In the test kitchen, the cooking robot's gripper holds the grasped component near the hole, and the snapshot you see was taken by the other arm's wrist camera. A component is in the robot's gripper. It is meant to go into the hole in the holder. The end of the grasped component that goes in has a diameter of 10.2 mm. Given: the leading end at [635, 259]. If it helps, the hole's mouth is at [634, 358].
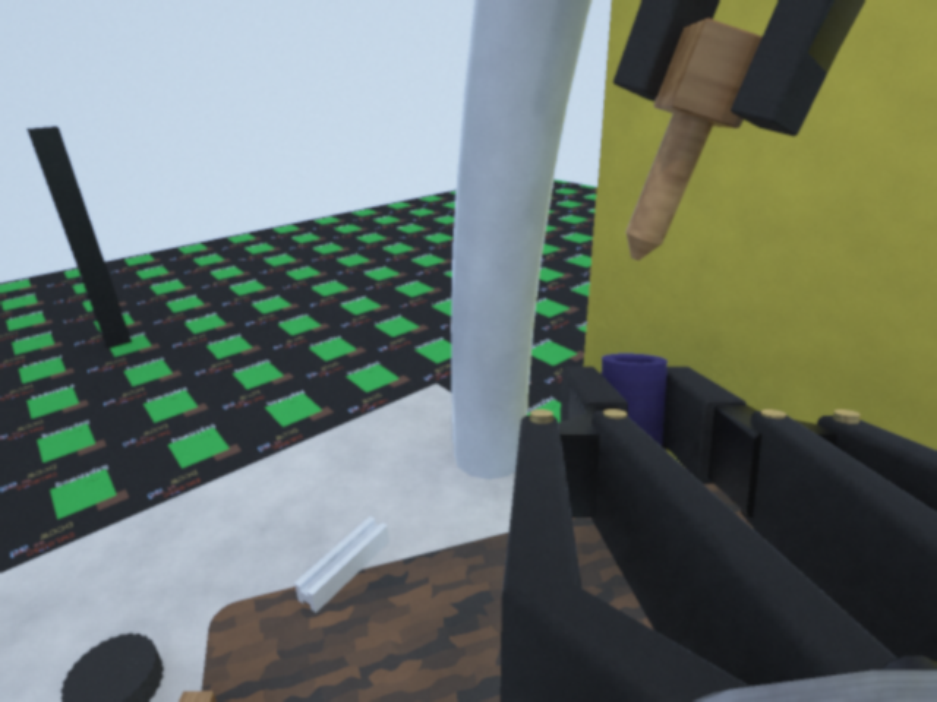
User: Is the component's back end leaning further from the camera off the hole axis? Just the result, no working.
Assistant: no
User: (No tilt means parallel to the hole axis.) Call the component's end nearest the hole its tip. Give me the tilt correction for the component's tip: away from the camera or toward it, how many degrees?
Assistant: Toward the camera, 8.7°
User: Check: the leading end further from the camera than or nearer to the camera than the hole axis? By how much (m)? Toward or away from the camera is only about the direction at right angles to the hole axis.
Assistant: Can't tell exactly from this view: somewhere between 0.003 m nearer and 0.007 m further. A closer look or another angle would help.
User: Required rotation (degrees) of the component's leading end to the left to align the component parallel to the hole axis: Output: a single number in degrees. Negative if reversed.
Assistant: -19.2
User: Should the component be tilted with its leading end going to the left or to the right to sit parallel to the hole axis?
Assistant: right
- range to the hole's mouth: 16.5 cm
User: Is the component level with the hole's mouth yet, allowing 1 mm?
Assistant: no
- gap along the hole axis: 0.027 m
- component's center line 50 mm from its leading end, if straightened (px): [645, 62]
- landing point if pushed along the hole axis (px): [630, 357]
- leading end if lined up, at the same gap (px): [639, 259]
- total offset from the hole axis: 0.002 m
